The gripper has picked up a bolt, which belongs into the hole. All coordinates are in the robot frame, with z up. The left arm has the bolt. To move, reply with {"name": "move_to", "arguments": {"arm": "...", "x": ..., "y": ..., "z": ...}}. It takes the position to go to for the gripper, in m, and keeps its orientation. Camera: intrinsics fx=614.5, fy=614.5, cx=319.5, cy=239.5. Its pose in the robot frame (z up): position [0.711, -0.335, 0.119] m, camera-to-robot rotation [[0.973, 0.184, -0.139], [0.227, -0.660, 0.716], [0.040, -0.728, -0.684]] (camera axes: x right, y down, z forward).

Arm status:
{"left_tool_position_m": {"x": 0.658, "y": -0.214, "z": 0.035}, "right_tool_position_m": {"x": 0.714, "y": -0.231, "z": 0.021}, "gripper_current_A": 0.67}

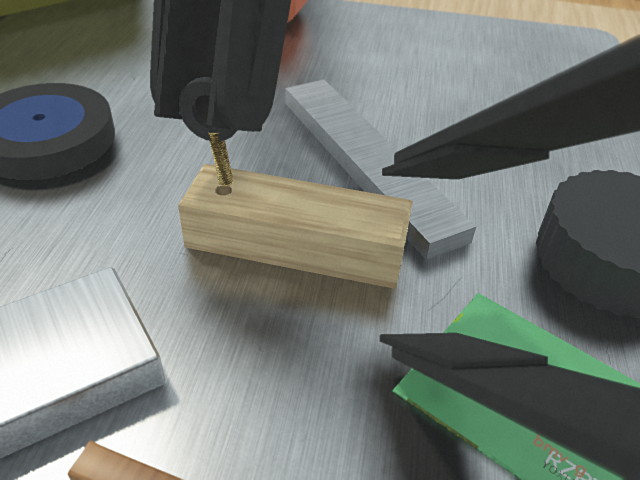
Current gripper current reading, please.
0.67 A
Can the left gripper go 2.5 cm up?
{"name": "move_to", "arguments": {"arm": "left", "x": 0.658, "y": -0.214, "z": 0.060}}
